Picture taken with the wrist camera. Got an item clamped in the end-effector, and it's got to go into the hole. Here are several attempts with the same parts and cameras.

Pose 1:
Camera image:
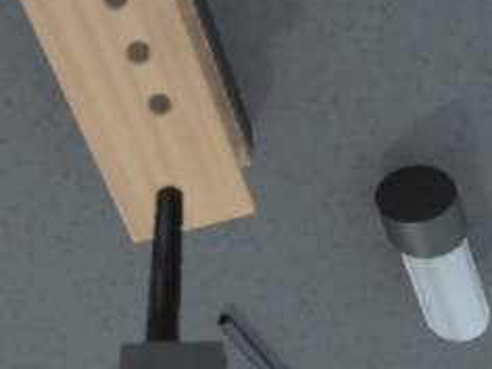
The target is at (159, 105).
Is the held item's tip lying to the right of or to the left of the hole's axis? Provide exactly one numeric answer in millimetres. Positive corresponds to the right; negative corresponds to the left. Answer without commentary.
3.7
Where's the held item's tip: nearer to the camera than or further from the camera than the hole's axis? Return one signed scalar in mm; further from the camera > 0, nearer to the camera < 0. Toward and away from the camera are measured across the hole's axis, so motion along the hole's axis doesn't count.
-0.5
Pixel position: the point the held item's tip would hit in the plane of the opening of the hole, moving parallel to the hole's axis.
(177, 104)
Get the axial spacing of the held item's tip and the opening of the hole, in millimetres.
28.4

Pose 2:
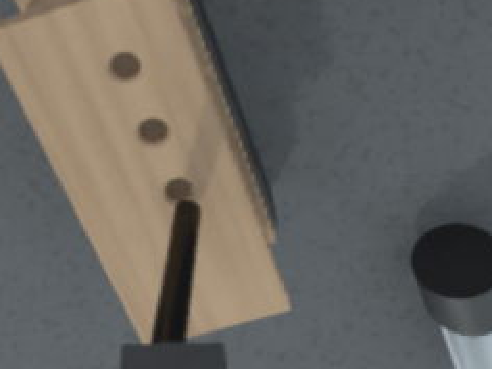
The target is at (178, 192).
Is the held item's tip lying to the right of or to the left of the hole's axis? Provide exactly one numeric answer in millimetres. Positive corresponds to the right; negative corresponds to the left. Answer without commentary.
1.6
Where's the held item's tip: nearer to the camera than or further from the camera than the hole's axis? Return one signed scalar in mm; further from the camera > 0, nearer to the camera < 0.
2.1
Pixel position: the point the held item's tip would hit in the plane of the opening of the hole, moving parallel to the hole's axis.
(187, 201)
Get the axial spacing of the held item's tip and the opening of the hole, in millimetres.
1.9

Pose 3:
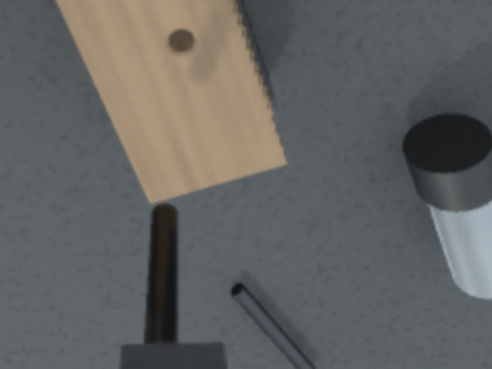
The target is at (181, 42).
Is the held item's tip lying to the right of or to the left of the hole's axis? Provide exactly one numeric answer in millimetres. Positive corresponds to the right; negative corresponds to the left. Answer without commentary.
-3.5
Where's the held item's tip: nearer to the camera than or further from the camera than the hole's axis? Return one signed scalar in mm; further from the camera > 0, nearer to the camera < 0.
24.1
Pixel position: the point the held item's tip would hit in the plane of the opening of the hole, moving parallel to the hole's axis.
(165, 149)
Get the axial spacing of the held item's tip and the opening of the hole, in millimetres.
17.8

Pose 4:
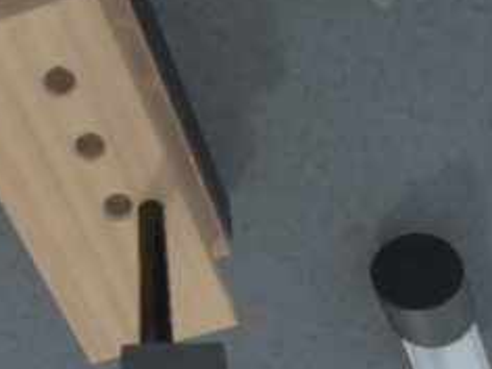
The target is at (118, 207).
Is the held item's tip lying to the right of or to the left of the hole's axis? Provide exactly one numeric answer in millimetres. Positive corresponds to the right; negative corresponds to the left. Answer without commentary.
5.6
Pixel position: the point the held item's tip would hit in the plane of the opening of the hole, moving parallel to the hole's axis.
(151, 207)
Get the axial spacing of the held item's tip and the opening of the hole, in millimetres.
0.3

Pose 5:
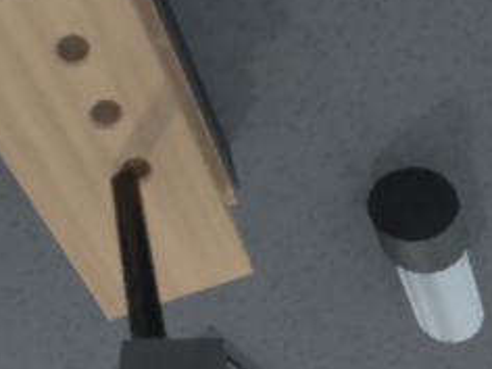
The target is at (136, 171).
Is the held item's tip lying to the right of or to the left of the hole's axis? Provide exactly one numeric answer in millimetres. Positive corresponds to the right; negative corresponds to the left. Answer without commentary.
-2.1
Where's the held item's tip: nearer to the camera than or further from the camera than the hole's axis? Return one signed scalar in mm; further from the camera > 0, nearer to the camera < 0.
0.0
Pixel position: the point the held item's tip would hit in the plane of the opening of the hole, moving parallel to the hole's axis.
(124, 172)
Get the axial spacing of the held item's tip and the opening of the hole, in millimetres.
1.3

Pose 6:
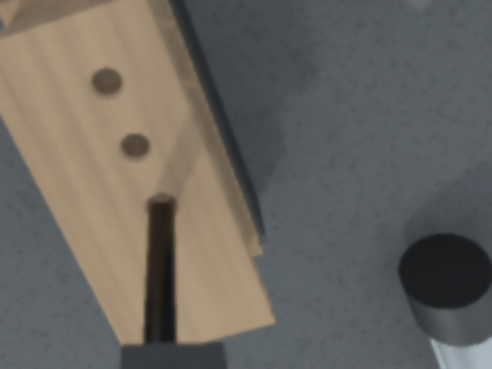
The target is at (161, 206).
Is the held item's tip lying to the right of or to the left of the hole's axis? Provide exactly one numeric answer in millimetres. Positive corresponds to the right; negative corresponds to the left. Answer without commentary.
0.0
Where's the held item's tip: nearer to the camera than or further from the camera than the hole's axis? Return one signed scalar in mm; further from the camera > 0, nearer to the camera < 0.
0.0
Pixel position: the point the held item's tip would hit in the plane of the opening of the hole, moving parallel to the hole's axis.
(161, 206)
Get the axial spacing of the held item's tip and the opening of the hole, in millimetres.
1.2

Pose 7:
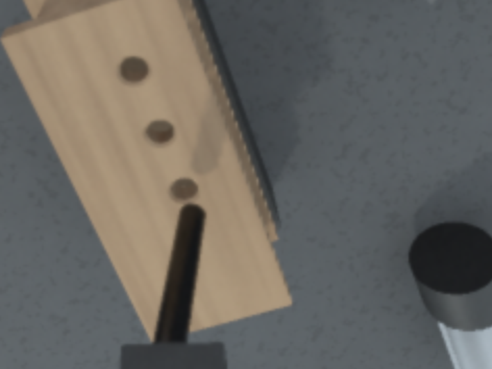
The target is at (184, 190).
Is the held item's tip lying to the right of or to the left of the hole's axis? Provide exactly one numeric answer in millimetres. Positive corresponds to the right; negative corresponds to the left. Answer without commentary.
1.3
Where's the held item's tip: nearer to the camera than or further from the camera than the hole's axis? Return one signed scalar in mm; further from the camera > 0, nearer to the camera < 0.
0.1
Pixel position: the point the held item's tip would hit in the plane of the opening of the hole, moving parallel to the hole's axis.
(191, 190)
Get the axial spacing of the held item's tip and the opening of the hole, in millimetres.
5.7

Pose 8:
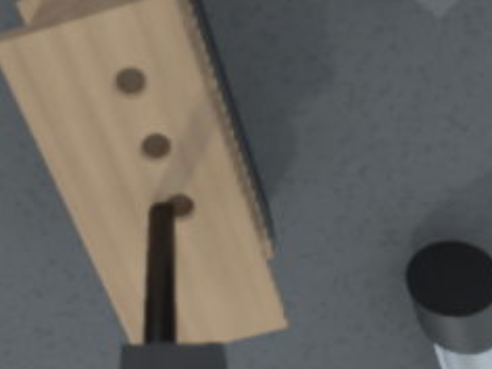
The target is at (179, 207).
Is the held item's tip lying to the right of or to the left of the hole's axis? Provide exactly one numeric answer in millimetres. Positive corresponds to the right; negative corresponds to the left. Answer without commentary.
-3.2
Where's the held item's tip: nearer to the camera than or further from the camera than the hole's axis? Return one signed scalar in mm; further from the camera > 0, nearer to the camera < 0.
0.2
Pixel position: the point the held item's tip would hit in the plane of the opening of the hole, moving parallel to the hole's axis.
(161, 208)
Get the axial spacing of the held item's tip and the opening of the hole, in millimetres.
0.6
